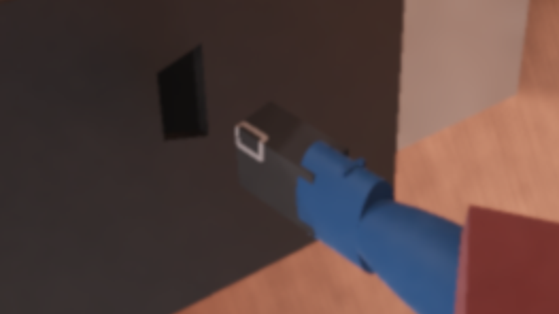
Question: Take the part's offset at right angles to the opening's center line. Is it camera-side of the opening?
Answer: No.
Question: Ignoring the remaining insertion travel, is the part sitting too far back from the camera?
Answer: Yes.
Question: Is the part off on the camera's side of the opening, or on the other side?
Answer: the other side
